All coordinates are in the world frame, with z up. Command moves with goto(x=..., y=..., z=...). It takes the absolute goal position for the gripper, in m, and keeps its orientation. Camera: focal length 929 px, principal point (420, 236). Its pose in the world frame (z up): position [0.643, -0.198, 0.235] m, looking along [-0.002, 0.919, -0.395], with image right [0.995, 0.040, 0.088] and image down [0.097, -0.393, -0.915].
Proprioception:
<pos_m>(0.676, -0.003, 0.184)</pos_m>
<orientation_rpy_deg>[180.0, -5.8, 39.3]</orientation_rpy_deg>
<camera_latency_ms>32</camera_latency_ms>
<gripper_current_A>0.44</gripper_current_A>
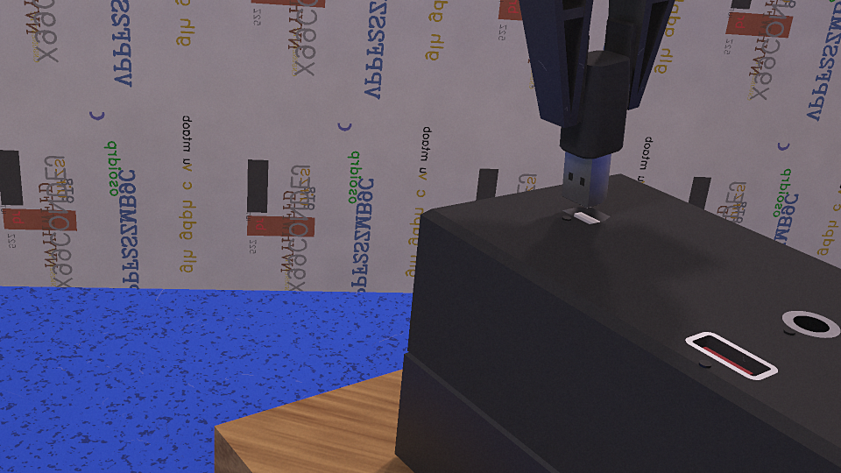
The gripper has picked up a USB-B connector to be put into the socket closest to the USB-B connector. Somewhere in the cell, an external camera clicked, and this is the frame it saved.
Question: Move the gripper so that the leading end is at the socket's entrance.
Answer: goto(x=0.677, y=-0.002, z=0.180)
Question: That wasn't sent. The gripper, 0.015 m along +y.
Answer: goto(x=0.676, y=0.012, z=0.184)
